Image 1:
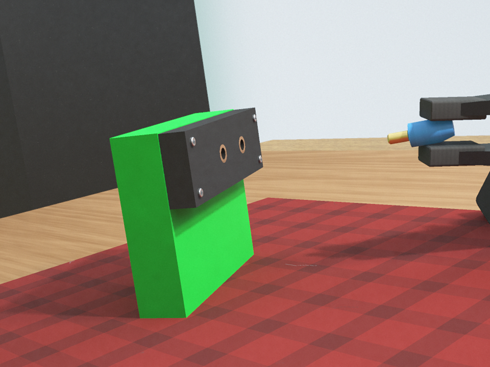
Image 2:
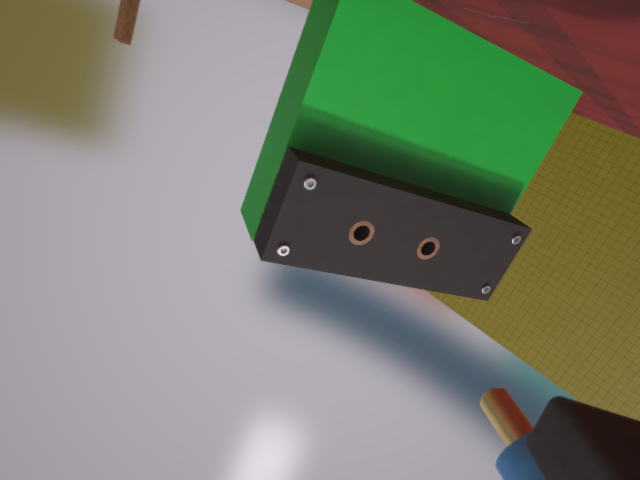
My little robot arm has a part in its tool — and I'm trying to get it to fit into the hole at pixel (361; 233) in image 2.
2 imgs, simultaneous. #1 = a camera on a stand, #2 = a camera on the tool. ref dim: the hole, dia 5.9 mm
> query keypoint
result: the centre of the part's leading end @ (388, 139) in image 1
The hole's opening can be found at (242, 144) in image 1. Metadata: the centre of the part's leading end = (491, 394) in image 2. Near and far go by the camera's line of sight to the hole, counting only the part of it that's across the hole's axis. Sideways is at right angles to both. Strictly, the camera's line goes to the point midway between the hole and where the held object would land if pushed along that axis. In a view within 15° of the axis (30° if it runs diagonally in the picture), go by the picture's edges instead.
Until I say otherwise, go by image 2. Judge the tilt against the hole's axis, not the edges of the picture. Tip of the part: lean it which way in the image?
Left
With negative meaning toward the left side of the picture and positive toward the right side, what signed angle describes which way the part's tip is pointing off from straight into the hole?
+4.3°
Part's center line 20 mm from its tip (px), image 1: (428, 132)
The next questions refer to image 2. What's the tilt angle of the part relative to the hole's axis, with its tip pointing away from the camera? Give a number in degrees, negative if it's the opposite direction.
-2.3
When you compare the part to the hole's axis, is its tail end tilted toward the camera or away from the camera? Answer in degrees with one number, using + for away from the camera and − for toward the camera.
2.3
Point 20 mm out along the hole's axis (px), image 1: (278, 141)
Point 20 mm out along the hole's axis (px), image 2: (387, 265)
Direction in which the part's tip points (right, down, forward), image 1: [-0.92, 0.16, 0.35]
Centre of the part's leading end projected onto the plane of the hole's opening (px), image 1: (248, 152)
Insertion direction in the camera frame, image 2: [-0.31, -0.48, 0.82]
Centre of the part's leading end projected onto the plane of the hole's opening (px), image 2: (346, 213)
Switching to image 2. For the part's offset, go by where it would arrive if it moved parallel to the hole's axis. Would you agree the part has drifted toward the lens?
Yes
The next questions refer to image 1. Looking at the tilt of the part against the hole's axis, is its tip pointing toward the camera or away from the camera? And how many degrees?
0.3 deg away
